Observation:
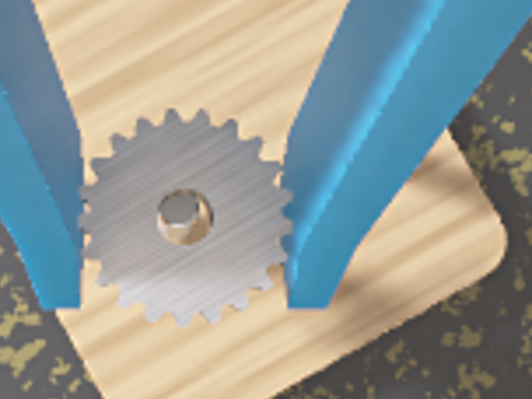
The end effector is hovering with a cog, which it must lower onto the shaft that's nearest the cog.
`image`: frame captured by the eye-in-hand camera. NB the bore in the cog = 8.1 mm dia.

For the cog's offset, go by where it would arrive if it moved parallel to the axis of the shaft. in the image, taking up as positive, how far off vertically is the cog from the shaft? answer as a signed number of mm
-2.7 mm
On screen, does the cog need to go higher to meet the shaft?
Yes
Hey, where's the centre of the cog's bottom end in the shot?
[182, 221]
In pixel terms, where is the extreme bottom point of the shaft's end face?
[178, 224]
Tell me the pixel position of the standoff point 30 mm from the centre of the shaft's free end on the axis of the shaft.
[182, 185]
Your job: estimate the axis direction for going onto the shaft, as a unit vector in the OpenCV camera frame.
[0.01, 0.06, 1.00]
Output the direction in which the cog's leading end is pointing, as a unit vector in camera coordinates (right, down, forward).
[0.00, 0.05, 1.00]
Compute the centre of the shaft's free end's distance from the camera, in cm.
15.1 cm
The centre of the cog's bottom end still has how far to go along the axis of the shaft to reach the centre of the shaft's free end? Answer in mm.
Hard to tell when looking along the axis: roughly 0 to 11 mm. A side view would settle it.
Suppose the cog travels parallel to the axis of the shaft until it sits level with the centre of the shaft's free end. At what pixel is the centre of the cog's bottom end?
[182, 223]
